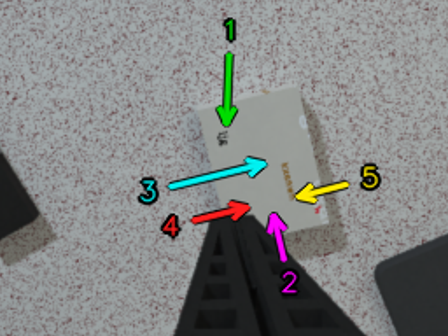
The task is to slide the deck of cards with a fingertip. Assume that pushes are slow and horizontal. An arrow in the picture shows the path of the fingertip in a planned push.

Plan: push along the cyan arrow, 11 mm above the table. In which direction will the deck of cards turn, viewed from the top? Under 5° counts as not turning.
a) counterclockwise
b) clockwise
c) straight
c
